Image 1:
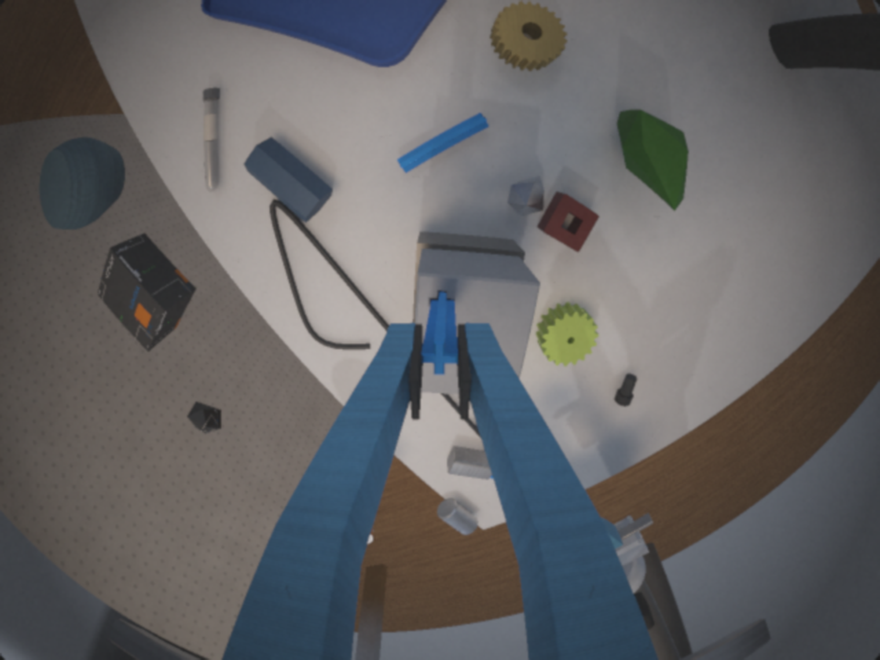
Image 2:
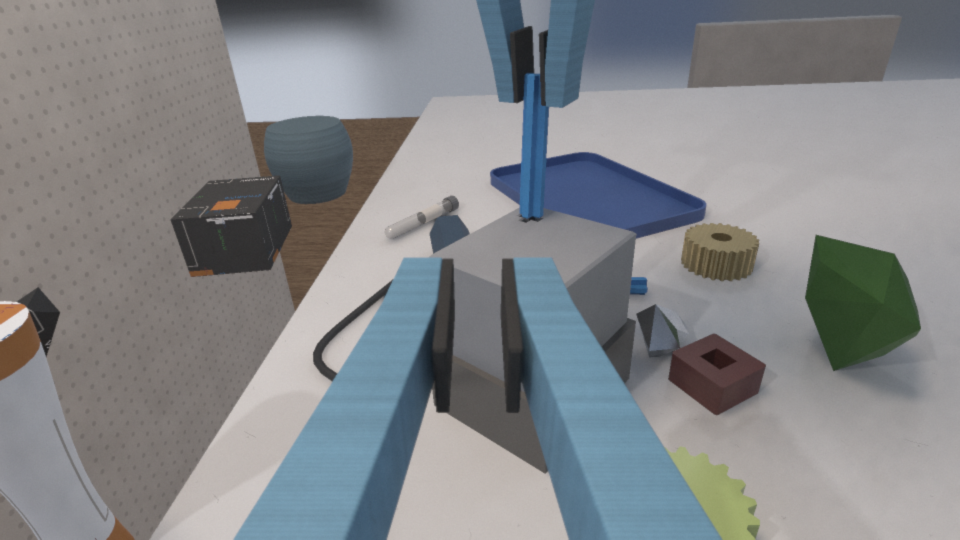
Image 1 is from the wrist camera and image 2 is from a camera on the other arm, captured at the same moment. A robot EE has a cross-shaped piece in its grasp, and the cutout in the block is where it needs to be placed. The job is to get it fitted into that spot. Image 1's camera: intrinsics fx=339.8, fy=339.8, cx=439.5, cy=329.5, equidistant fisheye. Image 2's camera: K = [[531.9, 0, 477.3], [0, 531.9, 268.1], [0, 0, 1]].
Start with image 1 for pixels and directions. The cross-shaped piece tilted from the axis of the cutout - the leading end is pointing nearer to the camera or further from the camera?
Further
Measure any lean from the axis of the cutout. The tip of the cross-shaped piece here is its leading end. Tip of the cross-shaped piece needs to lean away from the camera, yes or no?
No
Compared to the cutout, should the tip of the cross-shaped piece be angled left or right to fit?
Left.
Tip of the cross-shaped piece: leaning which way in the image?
Right
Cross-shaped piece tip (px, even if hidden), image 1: (442, 303)
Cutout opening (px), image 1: (441, 302)
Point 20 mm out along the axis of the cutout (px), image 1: (441, 320)
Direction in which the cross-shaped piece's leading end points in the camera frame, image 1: [0.03, -0.34, 0.94]
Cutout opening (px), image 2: (529, 217)
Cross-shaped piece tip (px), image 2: (531, 215)
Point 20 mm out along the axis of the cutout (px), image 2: (529, 177)
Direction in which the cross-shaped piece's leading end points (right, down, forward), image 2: [-0.01, 0.93, 0.37]
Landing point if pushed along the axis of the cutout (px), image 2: (531, 217)
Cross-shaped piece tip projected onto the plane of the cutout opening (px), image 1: (442, 302)
